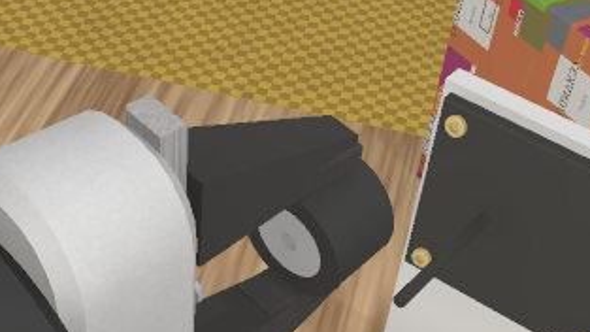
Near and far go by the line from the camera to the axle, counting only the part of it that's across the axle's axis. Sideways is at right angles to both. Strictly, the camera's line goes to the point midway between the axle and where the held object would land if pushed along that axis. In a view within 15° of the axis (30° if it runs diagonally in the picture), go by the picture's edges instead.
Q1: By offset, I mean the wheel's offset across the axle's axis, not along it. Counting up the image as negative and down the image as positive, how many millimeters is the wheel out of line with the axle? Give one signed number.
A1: -27 mm
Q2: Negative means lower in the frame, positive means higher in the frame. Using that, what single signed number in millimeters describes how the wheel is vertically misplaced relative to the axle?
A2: +27 mm
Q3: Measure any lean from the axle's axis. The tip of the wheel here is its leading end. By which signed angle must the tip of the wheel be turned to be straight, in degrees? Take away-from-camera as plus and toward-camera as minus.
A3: +10°
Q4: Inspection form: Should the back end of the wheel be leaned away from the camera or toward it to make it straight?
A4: The back end should be leaned 10° toward the camera.
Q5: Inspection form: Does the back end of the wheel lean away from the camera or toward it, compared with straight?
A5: The back end leans 10° away from the camera.
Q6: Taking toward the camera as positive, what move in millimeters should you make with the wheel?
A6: -21 mm
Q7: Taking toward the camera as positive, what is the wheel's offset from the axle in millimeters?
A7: 21 mm
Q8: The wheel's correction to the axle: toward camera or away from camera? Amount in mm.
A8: Away from camera, 21 mm.
